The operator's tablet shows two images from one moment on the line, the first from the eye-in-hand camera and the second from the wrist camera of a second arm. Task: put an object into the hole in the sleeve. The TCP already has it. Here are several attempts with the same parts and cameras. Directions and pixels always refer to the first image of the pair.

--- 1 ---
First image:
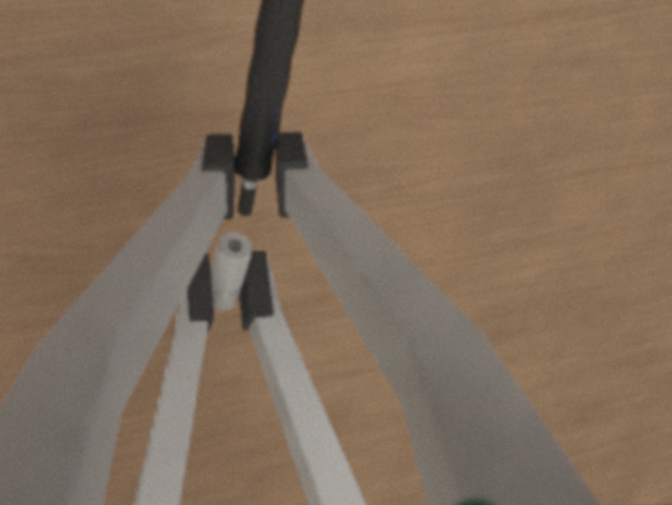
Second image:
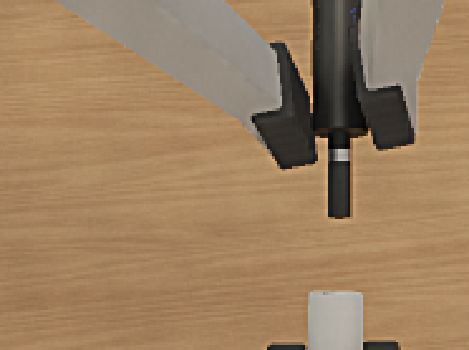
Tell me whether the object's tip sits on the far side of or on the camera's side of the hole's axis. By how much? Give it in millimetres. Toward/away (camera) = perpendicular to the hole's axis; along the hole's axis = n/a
Far side, 1 mm

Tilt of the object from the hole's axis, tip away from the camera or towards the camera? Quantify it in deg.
Towards, 7 degrees

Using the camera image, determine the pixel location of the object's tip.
(244, 211)

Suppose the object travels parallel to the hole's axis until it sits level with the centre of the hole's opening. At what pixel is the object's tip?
(236, 241)

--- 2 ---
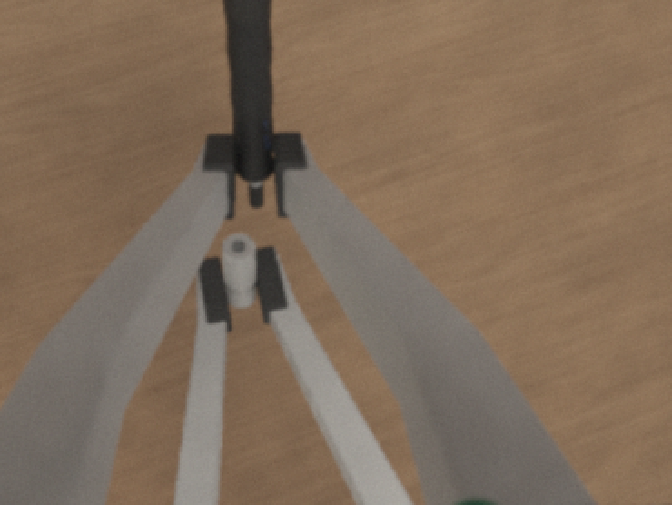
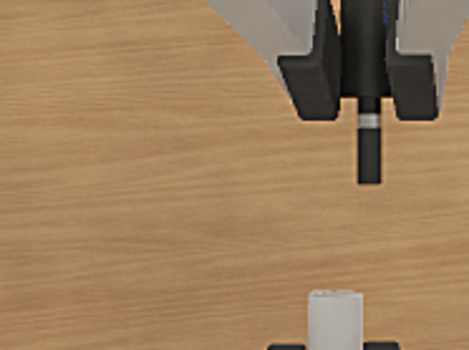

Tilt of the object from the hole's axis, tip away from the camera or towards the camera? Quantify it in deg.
Away, 3 degrees

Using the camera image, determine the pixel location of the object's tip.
(256, 202)

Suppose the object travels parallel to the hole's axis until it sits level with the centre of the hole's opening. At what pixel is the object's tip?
(257, 245)

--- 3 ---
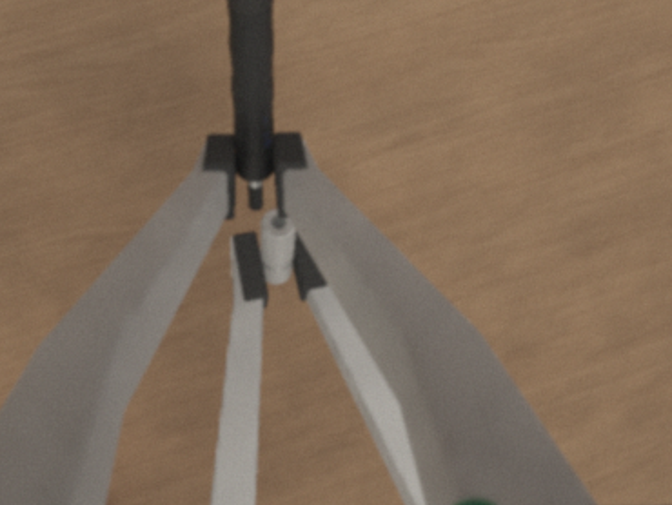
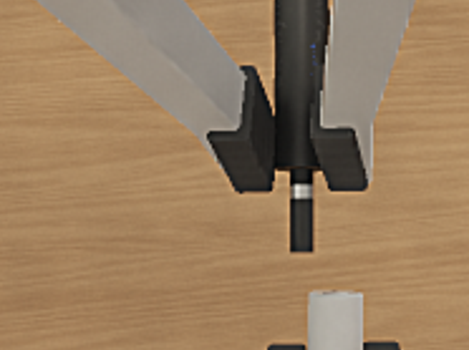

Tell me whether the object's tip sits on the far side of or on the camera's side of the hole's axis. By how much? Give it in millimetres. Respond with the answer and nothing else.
0 mm

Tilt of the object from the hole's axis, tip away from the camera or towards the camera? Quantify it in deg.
Towards, 4 degrees

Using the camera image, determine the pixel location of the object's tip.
(255, 205)

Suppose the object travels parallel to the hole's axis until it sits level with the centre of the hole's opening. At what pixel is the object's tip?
(255, 219)

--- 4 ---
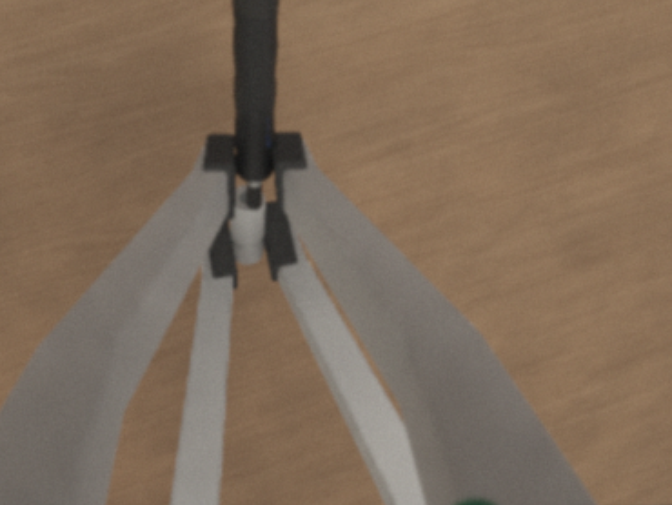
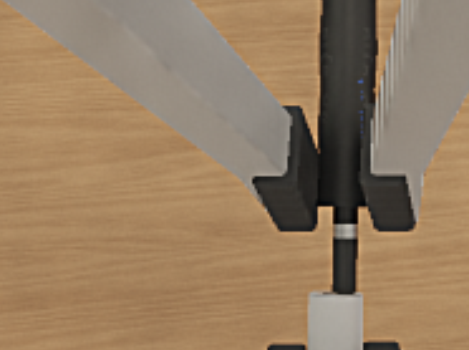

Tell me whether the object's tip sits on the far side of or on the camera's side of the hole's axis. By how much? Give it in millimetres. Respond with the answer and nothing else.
Camera's side, 2 mm

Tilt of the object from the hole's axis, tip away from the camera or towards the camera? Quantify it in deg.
0 degrees

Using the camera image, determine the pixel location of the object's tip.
(254, 204)

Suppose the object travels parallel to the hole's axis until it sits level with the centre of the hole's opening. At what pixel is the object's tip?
(254, 204)

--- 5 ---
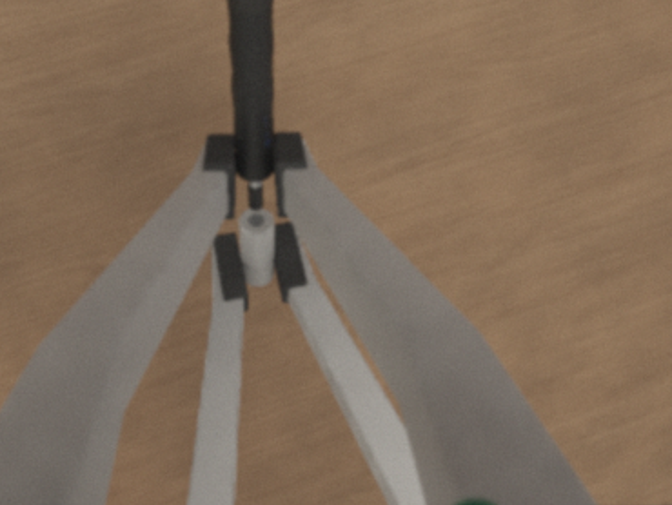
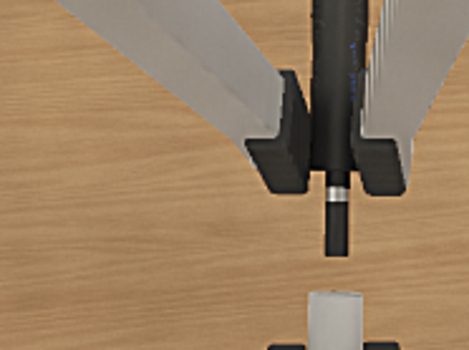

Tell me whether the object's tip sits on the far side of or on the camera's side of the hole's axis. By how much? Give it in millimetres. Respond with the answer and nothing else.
0 mm

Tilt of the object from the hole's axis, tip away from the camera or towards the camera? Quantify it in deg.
0 degrees

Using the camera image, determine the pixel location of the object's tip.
(255, 205)

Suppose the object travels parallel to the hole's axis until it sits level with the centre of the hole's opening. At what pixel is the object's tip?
(256, 220)
